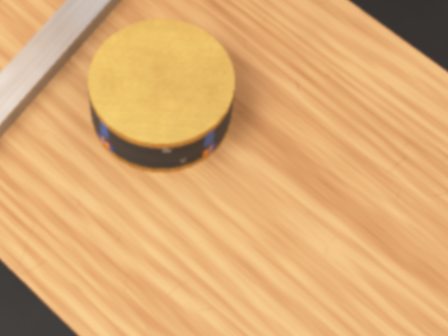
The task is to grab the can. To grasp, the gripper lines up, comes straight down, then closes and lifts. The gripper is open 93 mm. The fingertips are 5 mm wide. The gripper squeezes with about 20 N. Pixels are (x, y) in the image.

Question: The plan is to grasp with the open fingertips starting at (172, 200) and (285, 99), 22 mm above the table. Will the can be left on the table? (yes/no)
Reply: yes
